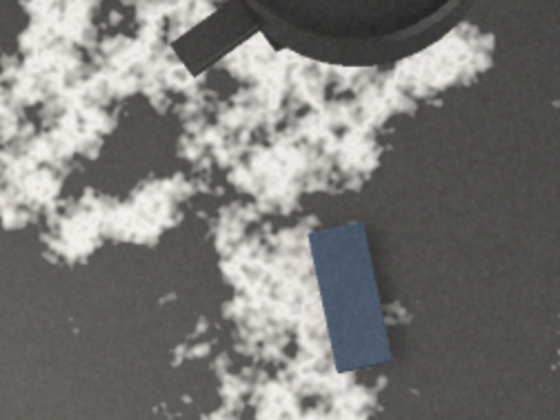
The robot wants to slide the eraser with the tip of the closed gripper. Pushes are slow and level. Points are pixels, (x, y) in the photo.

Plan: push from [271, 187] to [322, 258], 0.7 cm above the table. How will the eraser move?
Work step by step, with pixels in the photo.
In the photo, it goes mostly down.
The center of mass is at [350, 298].
The push's line passes through the center of mass.
Pushing down, through the center of mass, slides it with almost no turn.
Answer: It slides along with almost no turn.
